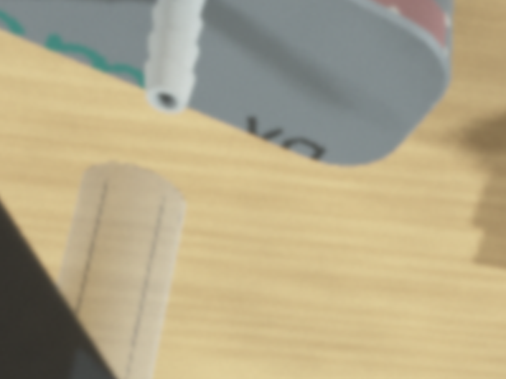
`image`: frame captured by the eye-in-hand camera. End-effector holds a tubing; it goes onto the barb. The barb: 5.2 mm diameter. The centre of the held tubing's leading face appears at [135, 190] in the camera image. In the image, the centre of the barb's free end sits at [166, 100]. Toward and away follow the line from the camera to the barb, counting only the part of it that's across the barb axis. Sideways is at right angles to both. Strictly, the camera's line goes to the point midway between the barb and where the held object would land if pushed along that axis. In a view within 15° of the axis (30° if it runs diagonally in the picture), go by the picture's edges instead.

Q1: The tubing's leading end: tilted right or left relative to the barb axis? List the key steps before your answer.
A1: Leading end at [135, 190]
10 mm back along its center line: [117, 271]
If it were straight, that would be at [123, 271]
The difference has a component of 5.9 px left
At about 11.1 px/mm, that's 5.9 / 11.1 = 0.5 mm
Its back end leans asin(0.5 / 10) = 3° that way, so its leading end points right
Final answer: right
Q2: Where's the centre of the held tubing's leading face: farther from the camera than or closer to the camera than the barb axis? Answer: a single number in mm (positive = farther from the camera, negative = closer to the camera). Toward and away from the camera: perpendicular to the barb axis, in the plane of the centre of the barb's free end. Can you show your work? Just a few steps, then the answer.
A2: Leading end at [135, 190], barb at [166, 100]
Gap along the axis ≈ 15.3 mm
Pushed straight on, it lands at [151, 75]
Its miss has a component of 20.4 px closer to the camera
Scale that way ≈ 5.88 px/mm
Offset = 20.4 / 5.88 = 3.5 mm
Final answer: -3.5
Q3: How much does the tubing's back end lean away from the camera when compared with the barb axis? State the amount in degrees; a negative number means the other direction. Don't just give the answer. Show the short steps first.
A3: If it were straight, the tubing would be seen about 55° from end-on
It's seen about 57° from end-on
Its back end leans 57 - 55 = 2° farther from the camera, so its leading end points closer to the camera
Final answer: 2
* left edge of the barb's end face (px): [146, 95]
